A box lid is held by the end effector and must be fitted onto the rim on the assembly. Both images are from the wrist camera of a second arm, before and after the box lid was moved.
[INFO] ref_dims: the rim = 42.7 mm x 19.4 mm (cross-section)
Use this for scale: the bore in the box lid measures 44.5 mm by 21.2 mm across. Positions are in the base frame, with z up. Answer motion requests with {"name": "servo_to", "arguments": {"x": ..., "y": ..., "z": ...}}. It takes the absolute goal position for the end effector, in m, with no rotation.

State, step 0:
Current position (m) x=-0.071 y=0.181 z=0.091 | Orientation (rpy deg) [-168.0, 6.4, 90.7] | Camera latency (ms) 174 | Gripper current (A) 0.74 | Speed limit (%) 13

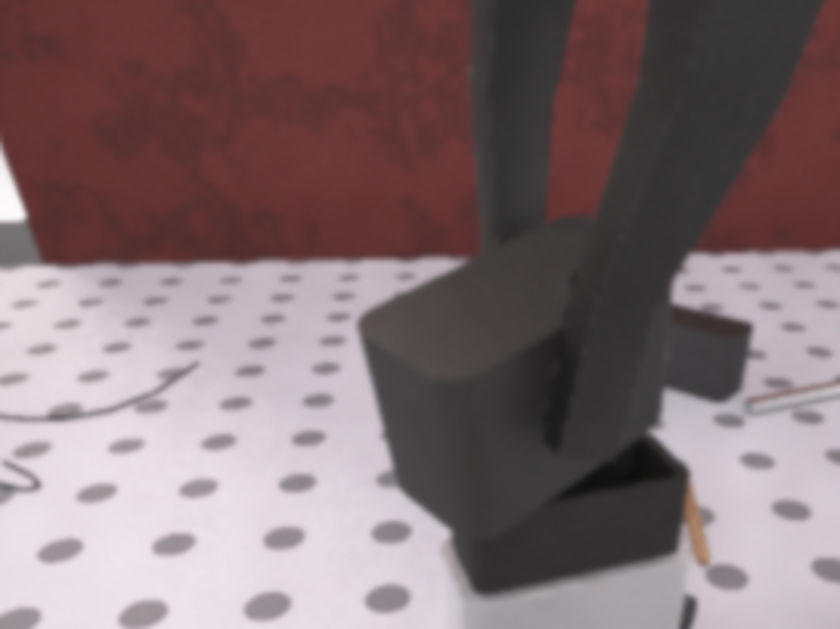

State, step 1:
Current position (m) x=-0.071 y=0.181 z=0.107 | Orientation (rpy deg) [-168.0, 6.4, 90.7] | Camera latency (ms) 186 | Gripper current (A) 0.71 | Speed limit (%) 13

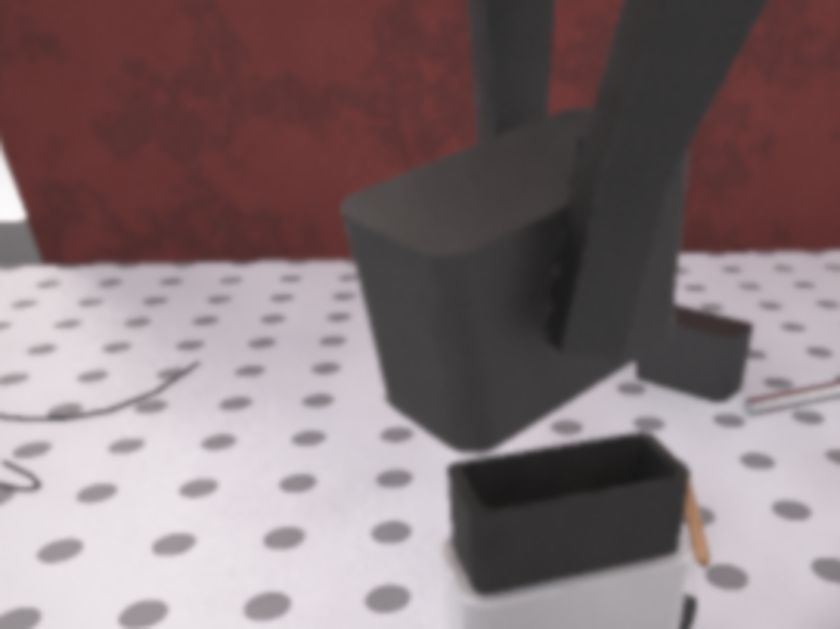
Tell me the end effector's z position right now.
0.107 m

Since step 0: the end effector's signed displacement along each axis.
x=0.000 y=0.000 z=0.016
